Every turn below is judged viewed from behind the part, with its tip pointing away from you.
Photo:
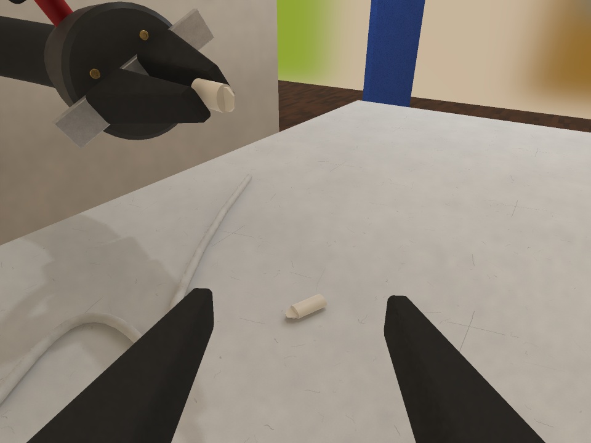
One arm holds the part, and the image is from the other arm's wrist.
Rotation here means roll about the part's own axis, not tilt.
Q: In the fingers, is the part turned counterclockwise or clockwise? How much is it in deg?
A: counterclockwise, 30 degrees
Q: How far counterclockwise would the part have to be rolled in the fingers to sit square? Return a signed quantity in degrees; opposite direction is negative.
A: -30
